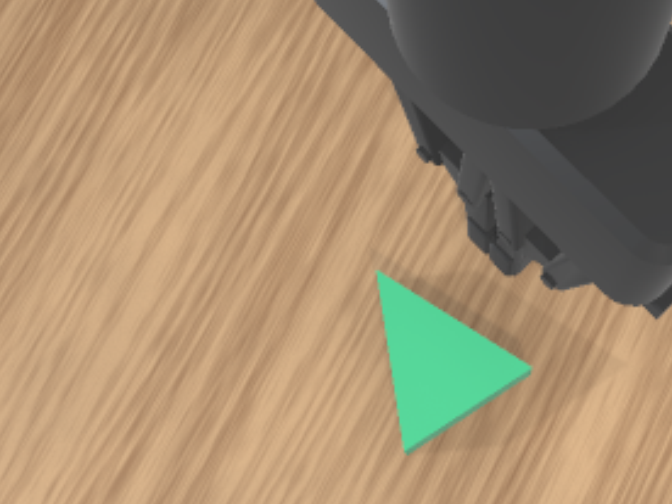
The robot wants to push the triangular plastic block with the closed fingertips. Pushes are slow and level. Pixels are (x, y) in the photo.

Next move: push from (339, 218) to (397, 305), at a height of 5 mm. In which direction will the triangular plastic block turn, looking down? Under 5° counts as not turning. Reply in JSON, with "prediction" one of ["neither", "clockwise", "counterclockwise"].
{"prediction": "neither"}

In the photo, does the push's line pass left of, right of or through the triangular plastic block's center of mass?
Through it

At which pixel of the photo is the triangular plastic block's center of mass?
(438, 366)
